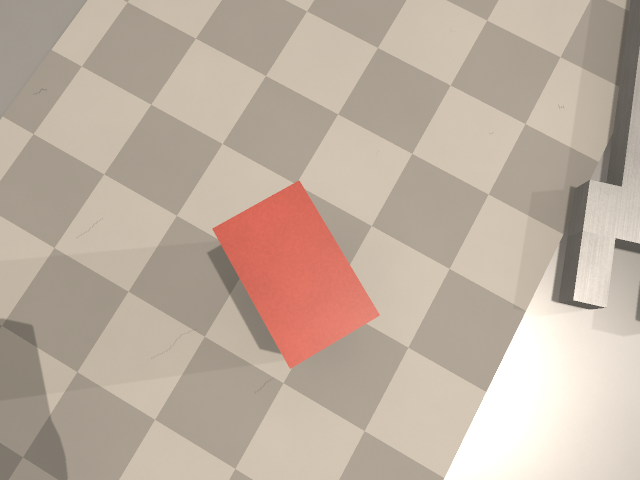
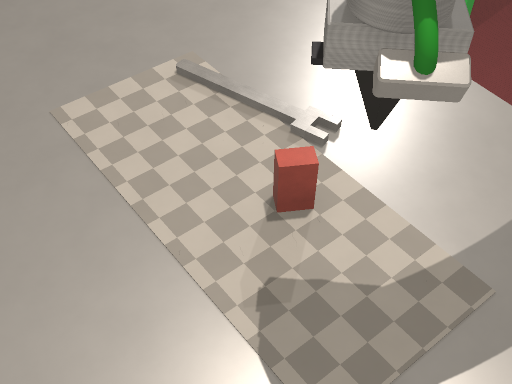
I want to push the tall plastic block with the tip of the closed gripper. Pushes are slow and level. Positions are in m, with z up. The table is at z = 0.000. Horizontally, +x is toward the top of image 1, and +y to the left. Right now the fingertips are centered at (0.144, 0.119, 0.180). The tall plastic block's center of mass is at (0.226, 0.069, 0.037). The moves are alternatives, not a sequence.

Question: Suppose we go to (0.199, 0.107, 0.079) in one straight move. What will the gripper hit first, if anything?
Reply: Nothing

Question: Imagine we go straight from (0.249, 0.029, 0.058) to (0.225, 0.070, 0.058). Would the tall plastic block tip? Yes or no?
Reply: Yes
